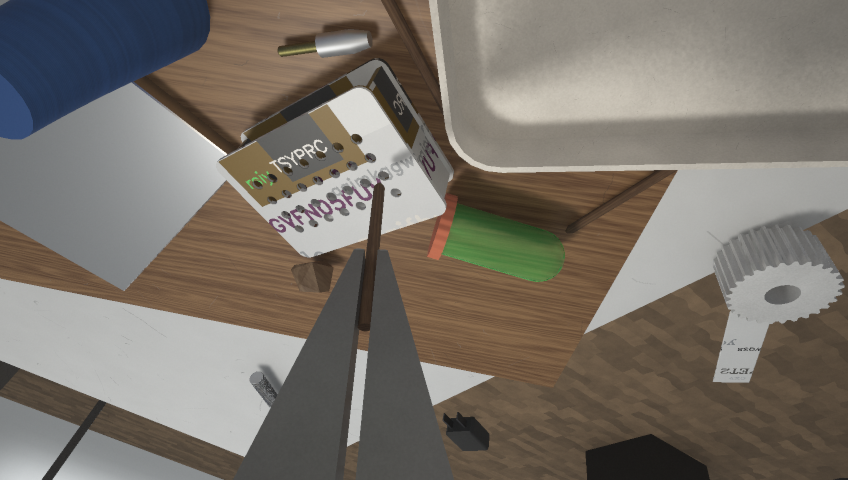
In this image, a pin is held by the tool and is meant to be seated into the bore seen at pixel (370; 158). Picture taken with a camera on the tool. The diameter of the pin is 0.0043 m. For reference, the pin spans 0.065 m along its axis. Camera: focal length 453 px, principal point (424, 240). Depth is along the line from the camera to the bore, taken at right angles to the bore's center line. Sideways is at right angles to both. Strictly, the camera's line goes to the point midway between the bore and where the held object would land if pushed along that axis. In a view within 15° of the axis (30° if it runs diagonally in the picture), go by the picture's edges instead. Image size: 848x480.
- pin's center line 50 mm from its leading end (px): (369, 286)
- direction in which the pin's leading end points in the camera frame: [0.00, -0.73, 0.69]
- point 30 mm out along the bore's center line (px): (348, 206)
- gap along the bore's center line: 9.7 mm
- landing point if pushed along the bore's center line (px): (385, 169)
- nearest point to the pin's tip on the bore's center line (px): (363, 172)

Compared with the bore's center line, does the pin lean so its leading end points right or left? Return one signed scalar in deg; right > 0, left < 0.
-10

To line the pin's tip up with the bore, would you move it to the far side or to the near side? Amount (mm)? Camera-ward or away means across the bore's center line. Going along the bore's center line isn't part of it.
near side, 1.9 mm

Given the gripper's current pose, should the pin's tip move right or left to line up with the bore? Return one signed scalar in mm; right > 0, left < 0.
-7.3

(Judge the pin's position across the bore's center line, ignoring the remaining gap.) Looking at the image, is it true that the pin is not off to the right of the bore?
No
